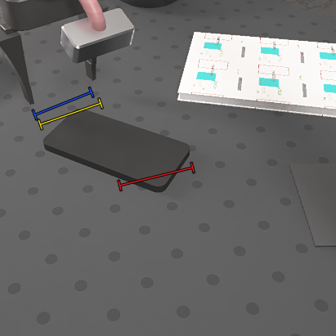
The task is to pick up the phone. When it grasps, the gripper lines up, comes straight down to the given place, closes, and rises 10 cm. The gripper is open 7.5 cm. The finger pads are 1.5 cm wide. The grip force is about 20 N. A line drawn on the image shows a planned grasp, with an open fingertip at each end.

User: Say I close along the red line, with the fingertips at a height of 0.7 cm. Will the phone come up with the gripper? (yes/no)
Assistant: no
